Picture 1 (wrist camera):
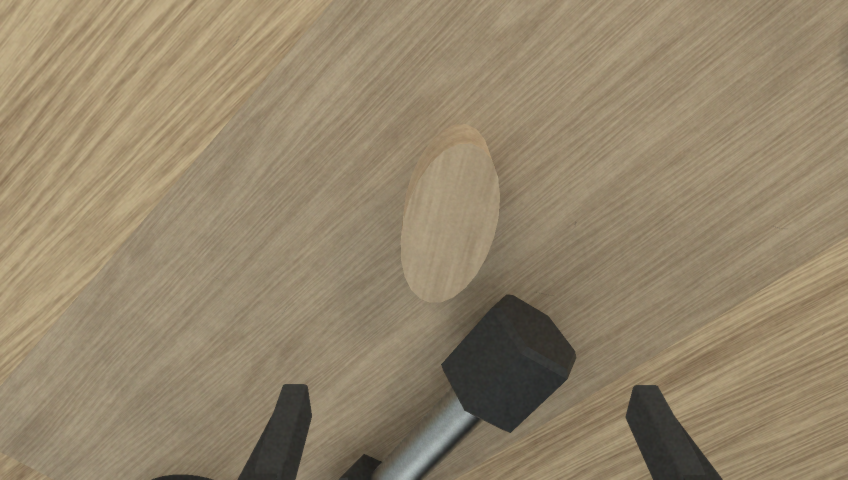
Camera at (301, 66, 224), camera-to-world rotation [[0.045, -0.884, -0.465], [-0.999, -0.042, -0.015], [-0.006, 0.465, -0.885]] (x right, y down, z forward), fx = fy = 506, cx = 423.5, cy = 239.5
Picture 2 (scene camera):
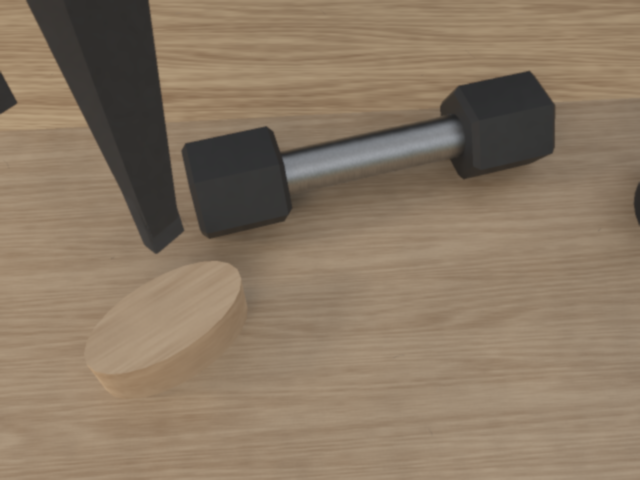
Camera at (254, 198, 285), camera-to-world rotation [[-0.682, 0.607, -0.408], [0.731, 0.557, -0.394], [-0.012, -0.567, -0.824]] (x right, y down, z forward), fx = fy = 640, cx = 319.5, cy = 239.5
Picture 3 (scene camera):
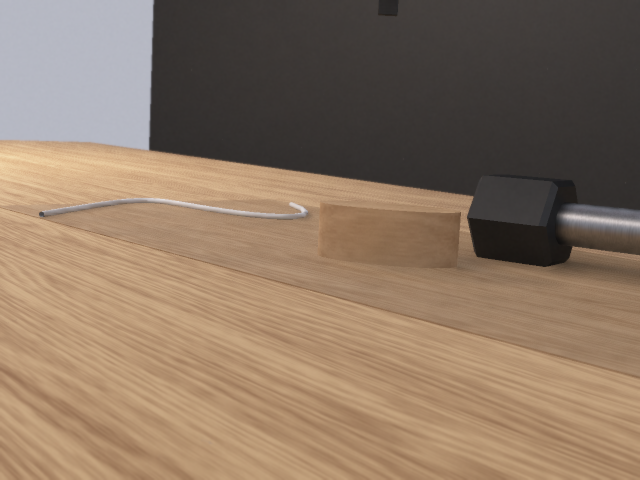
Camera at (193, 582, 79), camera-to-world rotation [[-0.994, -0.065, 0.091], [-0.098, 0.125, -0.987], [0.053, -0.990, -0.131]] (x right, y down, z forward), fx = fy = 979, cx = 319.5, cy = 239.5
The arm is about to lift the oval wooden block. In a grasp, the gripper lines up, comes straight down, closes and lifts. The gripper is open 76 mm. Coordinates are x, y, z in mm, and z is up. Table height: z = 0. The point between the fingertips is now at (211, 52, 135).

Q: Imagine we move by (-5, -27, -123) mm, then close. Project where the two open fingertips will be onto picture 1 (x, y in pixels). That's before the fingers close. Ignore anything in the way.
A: (425, 212) and (591, 212)

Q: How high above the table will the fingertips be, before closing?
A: 12 mm

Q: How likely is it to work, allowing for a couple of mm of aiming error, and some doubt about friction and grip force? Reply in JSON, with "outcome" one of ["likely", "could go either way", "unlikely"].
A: {"outcome": "unlikely"}

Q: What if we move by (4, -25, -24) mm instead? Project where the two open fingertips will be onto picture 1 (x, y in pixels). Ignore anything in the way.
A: (417, 328) and (689, 328)

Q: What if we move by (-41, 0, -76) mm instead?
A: (354, 336) and (539, 336)
